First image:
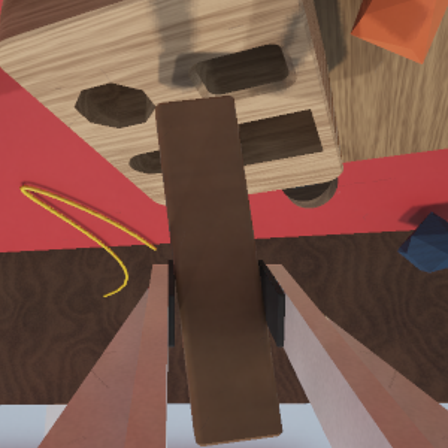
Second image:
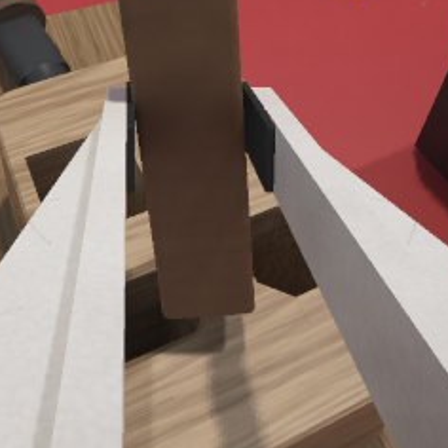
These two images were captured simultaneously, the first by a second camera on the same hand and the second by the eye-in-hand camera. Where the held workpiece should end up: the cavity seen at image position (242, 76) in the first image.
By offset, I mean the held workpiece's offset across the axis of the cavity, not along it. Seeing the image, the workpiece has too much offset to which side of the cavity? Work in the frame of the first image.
The left

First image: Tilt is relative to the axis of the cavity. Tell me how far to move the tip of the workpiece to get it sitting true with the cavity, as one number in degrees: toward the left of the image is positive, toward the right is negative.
-5°

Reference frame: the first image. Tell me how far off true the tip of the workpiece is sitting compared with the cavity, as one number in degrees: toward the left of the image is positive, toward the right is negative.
5°

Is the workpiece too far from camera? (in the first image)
No

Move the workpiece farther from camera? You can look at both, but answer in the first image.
Yes

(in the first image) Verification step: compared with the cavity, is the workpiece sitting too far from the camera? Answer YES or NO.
NO

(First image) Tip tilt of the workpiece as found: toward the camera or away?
As found, the tip is tilted 16° toward the camera.

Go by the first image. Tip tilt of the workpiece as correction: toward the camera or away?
As correction, the tip should be tilted 16° away from the camera.
